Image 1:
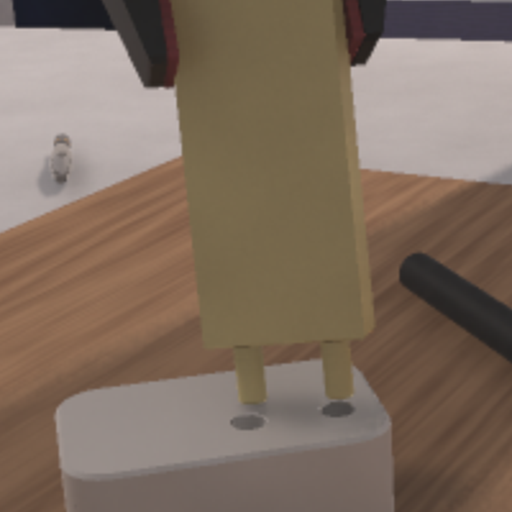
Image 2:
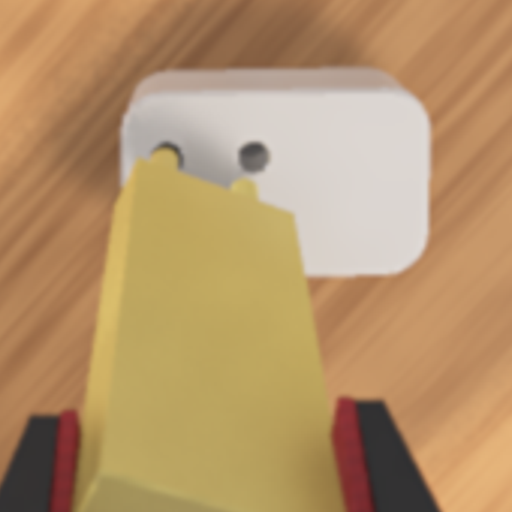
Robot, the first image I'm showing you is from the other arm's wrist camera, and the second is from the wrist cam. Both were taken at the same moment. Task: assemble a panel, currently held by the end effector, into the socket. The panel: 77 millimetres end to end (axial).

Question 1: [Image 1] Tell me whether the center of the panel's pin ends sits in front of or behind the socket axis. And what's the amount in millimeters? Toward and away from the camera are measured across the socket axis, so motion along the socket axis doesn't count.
Behind, 2.8 mm

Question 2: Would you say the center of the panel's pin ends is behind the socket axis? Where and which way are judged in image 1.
Yes

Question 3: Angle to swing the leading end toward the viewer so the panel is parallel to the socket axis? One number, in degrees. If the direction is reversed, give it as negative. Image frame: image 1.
-14

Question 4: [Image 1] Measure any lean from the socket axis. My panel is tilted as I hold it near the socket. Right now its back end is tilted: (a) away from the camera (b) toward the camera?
a

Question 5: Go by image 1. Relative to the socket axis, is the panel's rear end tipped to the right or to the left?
Left

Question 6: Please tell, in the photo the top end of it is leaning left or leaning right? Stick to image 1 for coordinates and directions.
left

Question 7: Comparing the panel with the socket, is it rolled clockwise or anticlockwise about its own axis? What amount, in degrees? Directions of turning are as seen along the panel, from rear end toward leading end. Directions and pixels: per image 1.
Clockwise, 24°

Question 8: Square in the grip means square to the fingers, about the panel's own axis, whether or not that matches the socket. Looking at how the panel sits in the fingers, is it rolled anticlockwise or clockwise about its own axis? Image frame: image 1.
Clockwise

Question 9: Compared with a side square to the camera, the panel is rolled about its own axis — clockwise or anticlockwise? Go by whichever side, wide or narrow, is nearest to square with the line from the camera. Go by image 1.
Clockwise
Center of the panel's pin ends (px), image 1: (296, 399)
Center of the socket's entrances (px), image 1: (293, 415)
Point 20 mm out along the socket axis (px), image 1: (287, 315)
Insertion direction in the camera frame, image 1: [0.04, 0.94, 0.35]
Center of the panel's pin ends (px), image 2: (204, 174)
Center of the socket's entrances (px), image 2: (210, 158)
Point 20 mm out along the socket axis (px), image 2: (212, 191)
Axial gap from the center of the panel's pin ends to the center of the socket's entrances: 1.8 mm
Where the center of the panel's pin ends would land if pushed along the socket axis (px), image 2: (204, 171)
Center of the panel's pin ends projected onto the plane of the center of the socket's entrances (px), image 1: (297, 408)

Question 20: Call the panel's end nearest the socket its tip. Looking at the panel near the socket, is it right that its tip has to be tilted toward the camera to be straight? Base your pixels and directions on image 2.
No

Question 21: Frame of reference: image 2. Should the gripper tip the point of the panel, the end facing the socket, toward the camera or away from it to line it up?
Away from it
